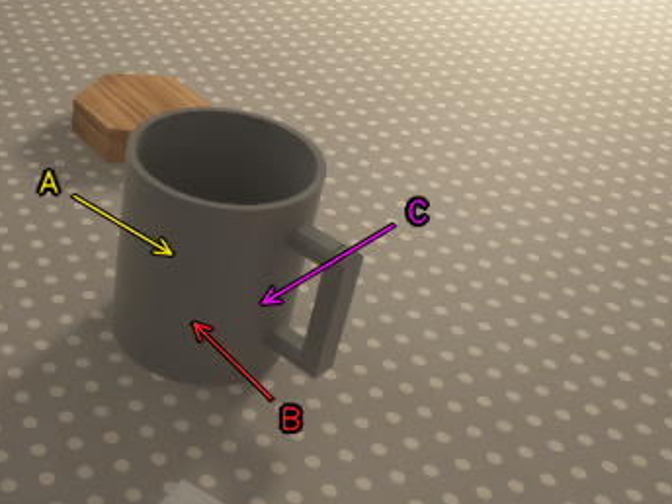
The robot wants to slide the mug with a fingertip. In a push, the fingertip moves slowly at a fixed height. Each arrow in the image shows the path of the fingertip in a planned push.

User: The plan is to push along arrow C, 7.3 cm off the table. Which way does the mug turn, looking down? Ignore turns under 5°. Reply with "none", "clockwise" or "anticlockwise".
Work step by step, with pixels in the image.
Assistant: The push goes from (393, 225) to (263, 302).
In the image, it goes mostly left.
The center of mass is at (219, 264). Projected to the push's height, it's at (230, 197).
The push's line passes below the center of mass.
Pushing left, below the center of mass, turns it clockwise.
Answer: clockwise
